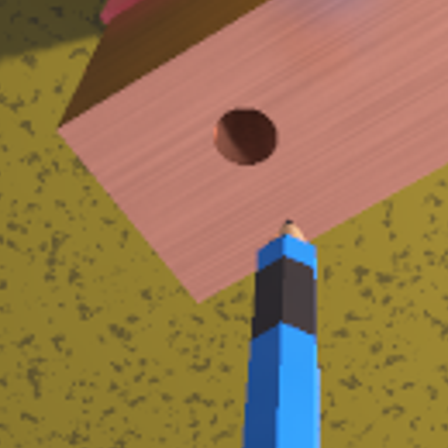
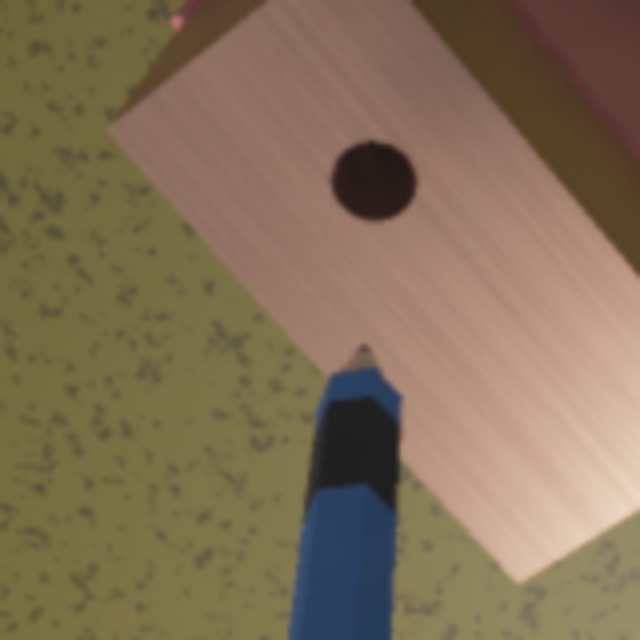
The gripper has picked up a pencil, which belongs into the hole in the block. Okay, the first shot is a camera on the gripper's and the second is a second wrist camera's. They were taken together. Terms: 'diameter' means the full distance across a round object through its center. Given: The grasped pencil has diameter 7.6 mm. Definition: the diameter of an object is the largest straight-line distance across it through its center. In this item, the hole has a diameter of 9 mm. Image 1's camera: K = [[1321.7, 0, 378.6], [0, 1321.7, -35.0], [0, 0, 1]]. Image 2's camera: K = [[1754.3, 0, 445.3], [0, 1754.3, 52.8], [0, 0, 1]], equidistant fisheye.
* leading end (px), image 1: (289, 222)
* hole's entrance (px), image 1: (245, 137)
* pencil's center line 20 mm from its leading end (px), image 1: (285, 313)
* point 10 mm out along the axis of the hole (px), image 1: (238, 173)
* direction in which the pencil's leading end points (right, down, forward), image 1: [-0.05, -0.30, 0.95]
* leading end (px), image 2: (364, 348)
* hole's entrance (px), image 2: (373, 181)
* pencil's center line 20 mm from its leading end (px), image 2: (354, 467)
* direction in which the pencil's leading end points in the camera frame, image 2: [0.00, -0.34, 0.94]
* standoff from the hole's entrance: 22.9 mm
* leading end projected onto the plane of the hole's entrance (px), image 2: (387, 247)
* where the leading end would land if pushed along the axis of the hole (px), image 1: (299, 133)
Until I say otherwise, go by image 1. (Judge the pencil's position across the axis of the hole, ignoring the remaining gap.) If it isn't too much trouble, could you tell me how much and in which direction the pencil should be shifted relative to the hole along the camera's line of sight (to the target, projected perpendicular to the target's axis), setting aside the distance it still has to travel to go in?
1.8 mm away from the camera
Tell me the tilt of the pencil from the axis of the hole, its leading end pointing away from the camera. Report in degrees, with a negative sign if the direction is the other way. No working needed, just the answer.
+4
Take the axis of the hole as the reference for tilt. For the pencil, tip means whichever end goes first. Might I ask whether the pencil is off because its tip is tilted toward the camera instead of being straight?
No
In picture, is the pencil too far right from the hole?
Yes
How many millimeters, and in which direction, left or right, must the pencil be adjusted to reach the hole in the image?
7.3 mm, left
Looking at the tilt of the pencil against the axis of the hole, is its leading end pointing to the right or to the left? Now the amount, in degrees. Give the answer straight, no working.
2° left
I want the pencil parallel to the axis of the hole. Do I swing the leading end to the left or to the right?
right
